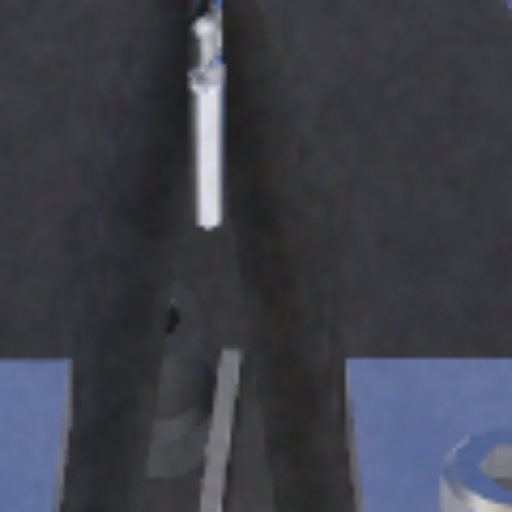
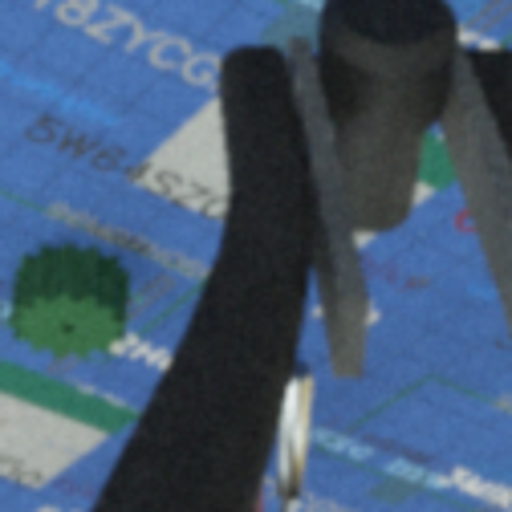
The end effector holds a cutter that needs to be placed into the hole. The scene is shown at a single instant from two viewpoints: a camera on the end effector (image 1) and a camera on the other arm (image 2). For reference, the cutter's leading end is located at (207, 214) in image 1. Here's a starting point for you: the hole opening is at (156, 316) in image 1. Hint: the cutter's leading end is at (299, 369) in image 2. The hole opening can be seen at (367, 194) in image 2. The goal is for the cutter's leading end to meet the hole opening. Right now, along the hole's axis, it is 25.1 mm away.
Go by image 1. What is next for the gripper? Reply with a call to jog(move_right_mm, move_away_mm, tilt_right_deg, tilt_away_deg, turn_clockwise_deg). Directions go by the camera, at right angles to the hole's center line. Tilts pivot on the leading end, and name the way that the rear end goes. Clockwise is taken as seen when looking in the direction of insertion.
jog(-5.0, 3.8, 0, 3, 0)
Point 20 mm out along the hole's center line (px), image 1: (152, 209)
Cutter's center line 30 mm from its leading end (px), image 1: (206, 26)
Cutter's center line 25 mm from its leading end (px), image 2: (287, 501)
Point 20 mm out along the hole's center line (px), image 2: (352, 314)
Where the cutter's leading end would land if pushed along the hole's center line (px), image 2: (312, 221)
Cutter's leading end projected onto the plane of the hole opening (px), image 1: (207, 349)
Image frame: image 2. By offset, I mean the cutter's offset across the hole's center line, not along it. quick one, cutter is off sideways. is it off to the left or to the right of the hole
to the left
